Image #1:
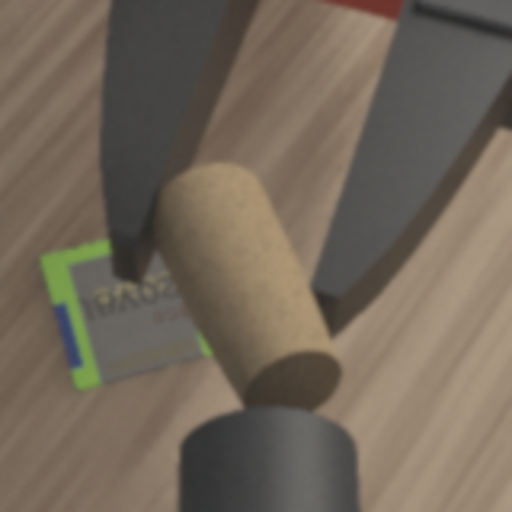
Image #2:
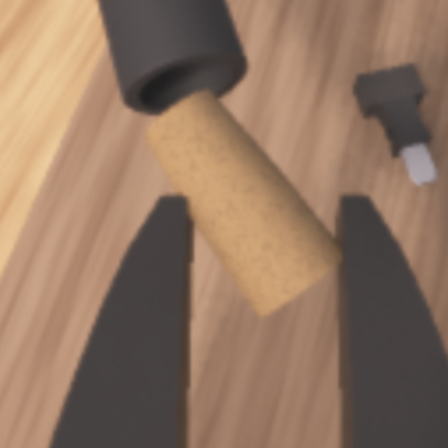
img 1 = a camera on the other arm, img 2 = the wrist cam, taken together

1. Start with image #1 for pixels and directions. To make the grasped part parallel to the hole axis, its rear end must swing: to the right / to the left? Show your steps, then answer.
Tip at [292, 387]
30 mm back along its center line: [209, 217]
If it were straight, that would be at [287, 184]
The difference has a component of 79.4 px to the left
At about 7.95 px/mm, that's 79.4 / 7.95 = 10.0 mm
Its rear end leans asin(10.0 / 30) = 19° that way, so its tip points to the right
Answer: Right

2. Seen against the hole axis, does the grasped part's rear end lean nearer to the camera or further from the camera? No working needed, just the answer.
Further

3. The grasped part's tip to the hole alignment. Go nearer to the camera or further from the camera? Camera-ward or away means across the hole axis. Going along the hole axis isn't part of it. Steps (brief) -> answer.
Image #1: tip at [292, 387], hole at [268, 451]
Image #2: tip at [177, 114], hole at [186, 86]
Let g be the gap along the axis, d the offset away from image #1's camera, and s the offset to the right in image #1
s ≈ 3.0 mm
In image #1 it looks 7.2 mm out along the axis: 0.87 g - 0.49 d + 0.01 s = 7.2
In image #2 it looks 3.6 mm out along the axis: 0.91 g + 0.41 d - 0.06 s = 3.6
Solving: g = 6.0 mm, d = -4.0 mm
Answer: Further

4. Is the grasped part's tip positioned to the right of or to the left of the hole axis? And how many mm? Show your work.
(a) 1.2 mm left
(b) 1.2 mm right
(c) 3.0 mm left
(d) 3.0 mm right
Tip at [292, 387], hole at [268, 451]
Gap along the axis ≈ 5.9 mm
Pushed straight in, it lands at [294, 432]
Its miss has a component of 26.6 px to the right
Scale that way ≈ 8.86 px/mm
Offset = 26.6 / 8.86 = 3.0 mm
Answer: d
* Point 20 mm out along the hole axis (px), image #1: [265, 308]
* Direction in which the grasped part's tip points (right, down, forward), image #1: [0.34, 0.73, -0.59]
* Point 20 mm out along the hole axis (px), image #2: [223, 205]
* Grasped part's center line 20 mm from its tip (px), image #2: [257, 224]
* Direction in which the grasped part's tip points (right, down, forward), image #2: [-0.59, -0.78, 0.21]
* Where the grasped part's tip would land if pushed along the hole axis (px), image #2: [167, 79]

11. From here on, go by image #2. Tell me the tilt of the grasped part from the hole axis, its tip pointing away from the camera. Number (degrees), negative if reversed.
-10

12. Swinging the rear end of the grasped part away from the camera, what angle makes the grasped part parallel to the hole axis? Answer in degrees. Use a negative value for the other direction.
-10
